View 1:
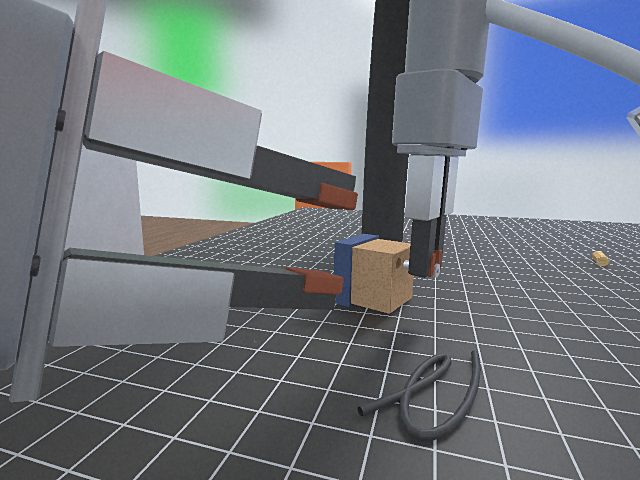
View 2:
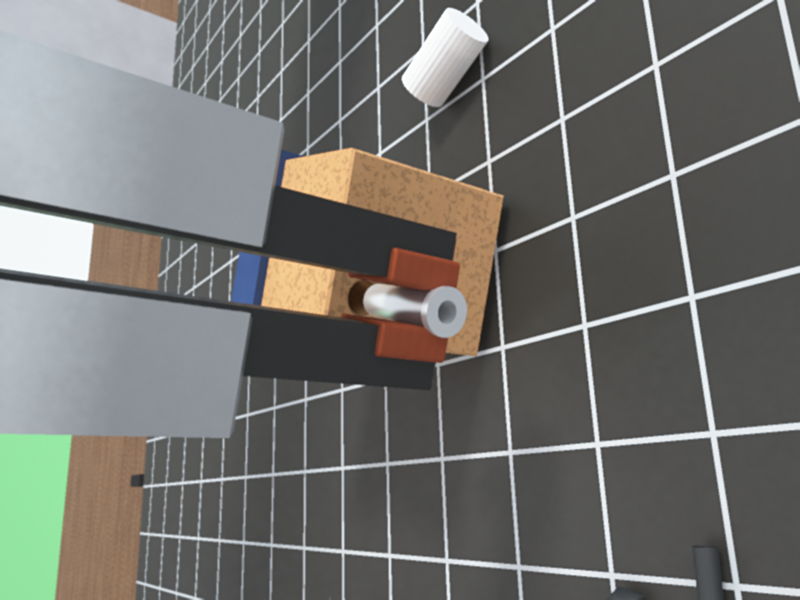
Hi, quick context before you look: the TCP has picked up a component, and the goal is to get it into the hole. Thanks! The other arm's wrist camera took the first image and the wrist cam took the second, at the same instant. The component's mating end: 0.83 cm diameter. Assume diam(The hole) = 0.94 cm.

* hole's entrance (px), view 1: [398, 263]
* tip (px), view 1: [405, 264]
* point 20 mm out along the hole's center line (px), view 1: [420, 267]
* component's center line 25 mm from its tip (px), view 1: [434, 270]
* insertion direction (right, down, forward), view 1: [-0.81, -0.12, 0.58]
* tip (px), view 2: [377, 300]
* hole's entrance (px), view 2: [364, 298]
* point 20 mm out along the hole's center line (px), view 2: [409, 305]
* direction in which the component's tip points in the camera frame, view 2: [-0.57, -0.09, 0.82]
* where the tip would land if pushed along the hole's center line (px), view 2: [364, 298]
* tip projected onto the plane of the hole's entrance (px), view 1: [398, 263]
